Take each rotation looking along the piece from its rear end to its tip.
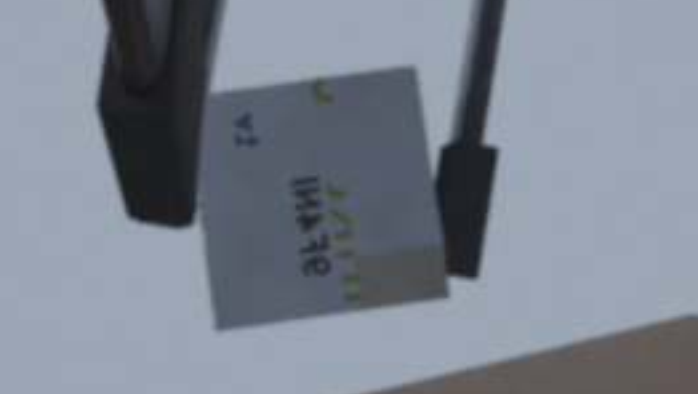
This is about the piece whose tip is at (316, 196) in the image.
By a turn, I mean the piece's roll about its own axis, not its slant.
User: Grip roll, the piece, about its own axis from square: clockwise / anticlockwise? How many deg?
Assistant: 18° clockwise

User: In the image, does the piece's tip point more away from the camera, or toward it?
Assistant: Toward
